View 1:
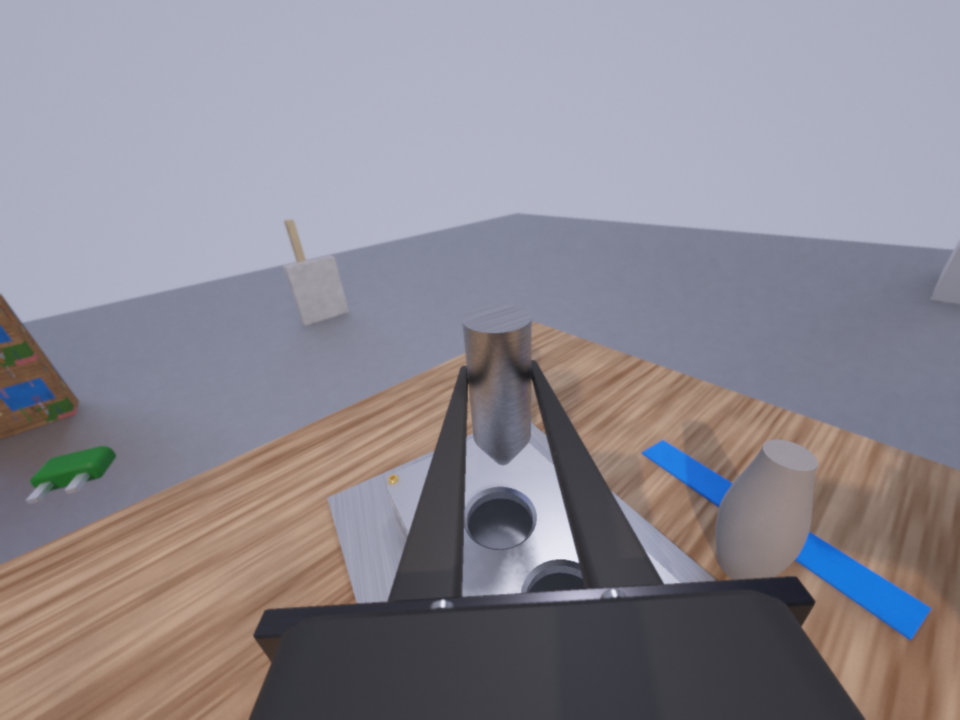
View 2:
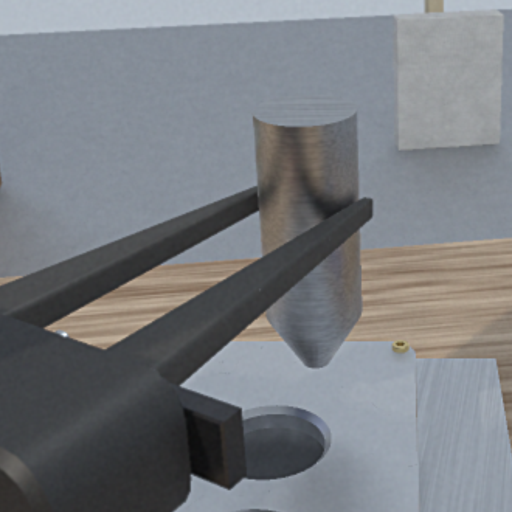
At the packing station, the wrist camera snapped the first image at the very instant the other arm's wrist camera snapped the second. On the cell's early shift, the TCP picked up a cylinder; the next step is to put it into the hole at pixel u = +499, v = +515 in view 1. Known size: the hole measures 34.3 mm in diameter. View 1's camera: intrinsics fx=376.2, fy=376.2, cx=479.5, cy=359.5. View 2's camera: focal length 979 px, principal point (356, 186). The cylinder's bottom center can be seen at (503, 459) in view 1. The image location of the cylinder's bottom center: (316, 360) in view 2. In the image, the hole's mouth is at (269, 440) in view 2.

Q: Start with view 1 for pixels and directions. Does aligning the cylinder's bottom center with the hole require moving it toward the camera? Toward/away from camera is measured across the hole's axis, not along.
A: Yes
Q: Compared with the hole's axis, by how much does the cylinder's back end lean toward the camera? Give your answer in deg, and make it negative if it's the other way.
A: +1
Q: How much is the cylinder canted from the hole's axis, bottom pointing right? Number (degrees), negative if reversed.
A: -1
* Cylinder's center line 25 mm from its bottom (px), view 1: (501, 423)
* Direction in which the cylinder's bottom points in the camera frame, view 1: [0.06, 0.86, 0.50]
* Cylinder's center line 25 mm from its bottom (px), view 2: (313, 291)
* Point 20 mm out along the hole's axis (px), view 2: (265, 384)
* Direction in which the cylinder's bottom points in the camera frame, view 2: [0.02, 0.92, 0.38]
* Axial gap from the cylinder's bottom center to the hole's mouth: 18.4 mm
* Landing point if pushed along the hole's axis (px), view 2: (318, 410)
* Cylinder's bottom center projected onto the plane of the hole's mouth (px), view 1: (504, 483)
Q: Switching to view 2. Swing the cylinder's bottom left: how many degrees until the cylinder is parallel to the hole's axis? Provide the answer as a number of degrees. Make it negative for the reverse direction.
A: 0
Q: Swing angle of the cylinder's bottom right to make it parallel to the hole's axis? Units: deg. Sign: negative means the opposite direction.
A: 0
